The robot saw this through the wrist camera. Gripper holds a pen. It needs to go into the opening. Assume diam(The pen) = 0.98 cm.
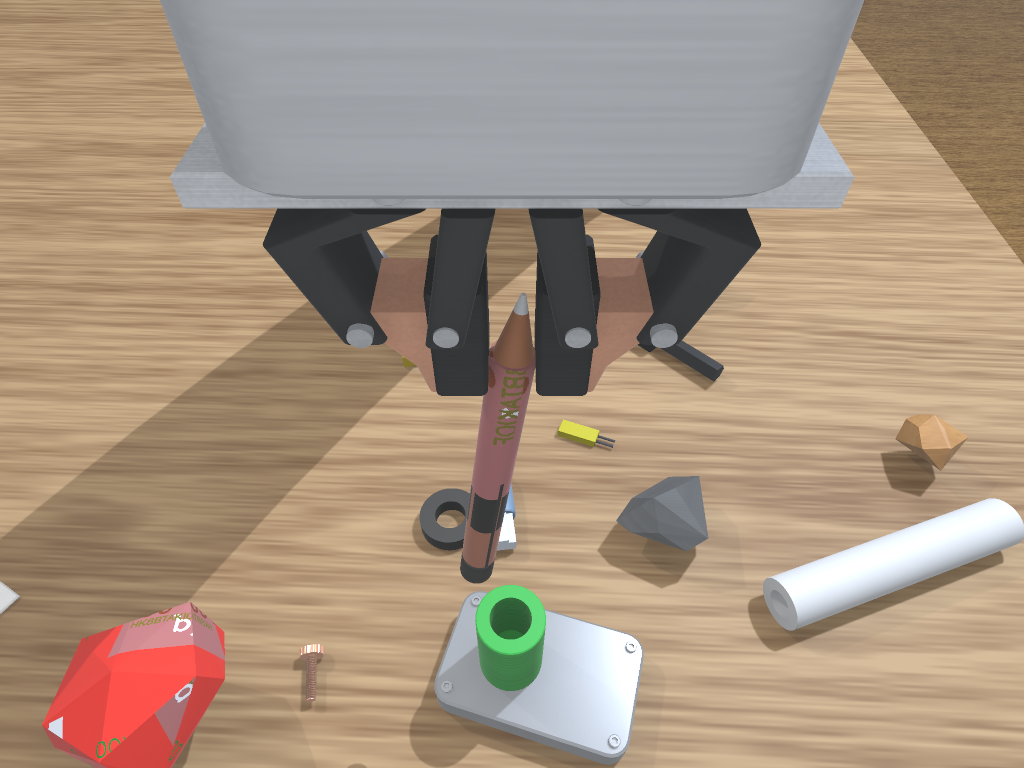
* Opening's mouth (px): (510, 618)
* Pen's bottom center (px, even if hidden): (476, 569)
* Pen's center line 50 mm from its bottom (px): (493, 472)
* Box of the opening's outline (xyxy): [489, 597, 531, 639]
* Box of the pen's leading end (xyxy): [463, 558, 488, 582]
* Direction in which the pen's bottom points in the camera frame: [-0.12, 0.69, 0.72]
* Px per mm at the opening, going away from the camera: 2.9
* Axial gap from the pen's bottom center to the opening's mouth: 36.5 mm
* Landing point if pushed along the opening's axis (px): (480, 617)
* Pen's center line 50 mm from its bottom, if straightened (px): (467, 478)

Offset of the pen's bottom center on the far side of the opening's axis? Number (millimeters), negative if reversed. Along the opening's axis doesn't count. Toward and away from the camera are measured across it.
1.0

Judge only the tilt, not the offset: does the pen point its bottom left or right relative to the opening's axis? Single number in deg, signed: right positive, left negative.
-7

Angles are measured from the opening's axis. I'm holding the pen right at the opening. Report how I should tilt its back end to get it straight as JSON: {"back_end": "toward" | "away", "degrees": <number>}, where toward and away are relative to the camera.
{"back_end": "toward", "degrees": 2}

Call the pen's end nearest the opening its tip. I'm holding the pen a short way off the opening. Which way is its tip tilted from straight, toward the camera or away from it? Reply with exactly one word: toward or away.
toward
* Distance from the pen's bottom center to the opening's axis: 10.4 mm
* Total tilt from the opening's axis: 8 degrees
